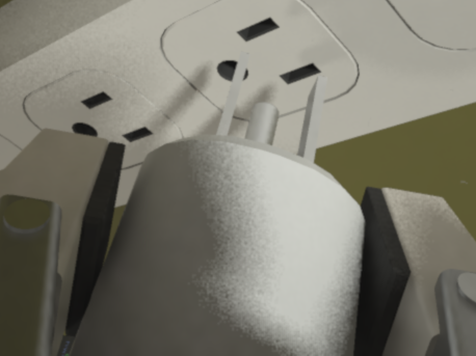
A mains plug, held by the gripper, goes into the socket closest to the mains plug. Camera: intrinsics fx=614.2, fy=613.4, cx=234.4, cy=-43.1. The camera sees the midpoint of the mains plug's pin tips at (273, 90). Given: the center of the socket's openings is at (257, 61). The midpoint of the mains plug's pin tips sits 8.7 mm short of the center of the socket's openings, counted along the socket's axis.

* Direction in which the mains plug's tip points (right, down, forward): [0.24, -0.67, 0.70]
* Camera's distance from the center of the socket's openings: 11.4 cm
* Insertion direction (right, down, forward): [0.19, -0.61, 0.77]
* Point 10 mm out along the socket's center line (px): (247, 104)
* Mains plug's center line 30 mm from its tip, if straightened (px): (240, 269)
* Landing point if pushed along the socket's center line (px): (280, 52)
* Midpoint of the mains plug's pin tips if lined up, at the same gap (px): (248, 98)

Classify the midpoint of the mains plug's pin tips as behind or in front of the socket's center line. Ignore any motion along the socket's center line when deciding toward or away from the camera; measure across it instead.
In front

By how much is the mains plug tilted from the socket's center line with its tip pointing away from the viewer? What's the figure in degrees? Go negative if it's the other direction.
-5

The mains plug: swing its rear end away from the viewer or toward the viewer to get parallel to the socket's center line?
Toward

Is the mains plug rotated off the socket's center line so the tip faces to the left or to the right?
Right

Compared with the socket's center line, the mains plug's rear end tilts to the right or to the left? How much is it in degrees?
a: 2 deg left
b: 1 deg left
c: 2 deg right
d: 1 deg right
a

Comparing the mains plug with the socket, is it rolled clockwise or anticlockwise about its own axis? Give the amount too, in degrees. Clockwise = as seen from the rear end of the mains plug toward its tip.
Anticlockwise, 40 deg

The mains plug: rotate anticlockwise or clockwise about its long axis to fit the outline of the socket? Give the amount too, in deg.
Clockwise, 40 deg
